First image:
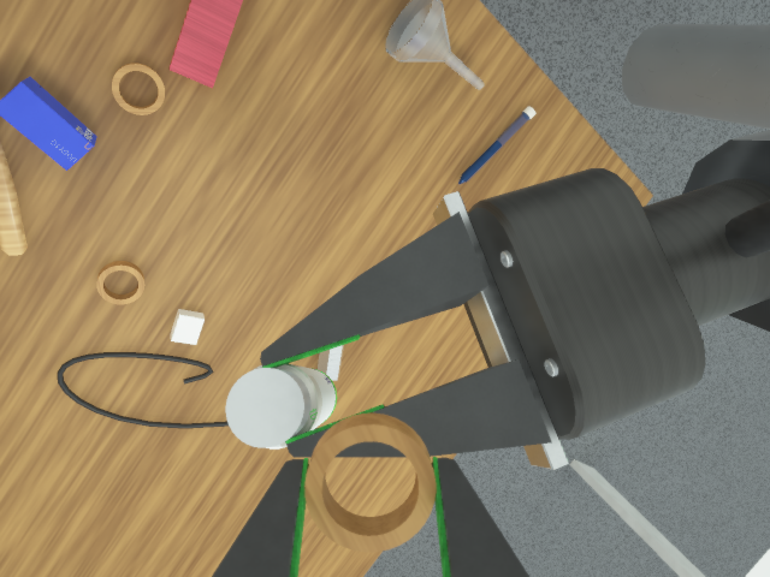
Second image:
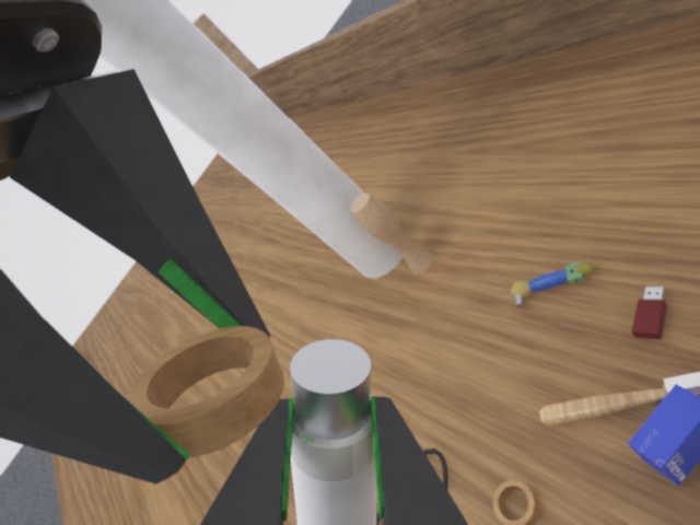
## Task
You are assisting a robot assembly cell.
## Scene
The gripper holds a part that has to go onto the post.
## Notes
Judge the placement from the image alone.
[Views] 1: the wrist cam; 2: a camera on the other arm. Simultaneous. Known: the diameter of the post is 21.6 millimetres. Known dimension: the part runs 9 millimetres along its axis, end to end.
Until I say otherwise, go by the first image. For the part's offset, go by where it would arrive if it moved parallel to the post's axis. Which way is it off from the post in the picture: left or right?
Right
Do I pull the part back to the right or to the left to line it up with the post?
left
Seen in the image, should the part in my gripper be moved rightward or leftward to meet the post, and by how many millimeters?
Leftward, 29.2 mm
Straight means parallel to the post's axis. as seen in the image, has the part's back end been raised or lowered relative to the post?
it's been lowered.
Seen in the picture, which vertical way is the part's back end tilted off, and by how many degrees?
Down, 14°
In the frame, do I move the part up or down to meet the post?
up
